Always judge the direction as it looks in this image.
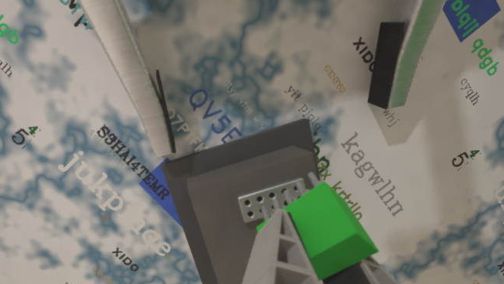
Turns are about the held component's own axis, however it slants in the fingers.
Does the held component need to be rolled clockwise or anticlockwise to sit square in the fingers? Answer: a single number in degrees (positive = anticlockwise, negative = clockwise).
19.2

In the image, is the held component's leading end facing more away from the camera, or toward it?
Away

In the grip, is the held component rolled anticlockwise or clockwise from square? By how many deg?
19.2° clockwise
